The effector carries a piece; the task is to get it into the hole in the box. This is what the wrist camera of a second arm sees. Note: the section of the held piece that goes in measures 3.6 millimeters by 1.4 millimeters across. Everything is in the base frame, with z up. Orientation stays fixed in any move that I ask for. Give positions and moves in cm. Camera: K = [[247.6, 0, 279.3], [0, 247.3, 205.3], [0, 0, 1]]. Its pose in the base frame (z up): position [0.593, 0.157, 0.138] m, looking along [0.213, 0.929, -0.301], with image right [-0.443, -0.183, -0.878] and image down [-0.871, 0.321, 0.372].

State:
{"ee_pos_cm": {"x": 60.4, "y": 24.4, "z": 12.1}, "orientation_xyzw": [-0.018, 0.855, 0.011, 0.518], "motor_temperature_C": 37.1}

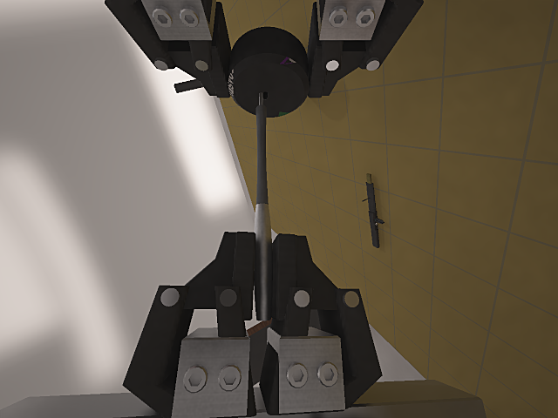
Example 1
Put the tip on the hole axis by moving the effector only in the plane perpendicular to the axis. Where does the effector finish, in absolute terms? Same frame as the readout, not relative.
{"x": 60.3, "y": 24.6, "z": 11.9}

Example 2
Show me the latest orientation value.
[-0.018, 0.855, 0.011, 0.518]
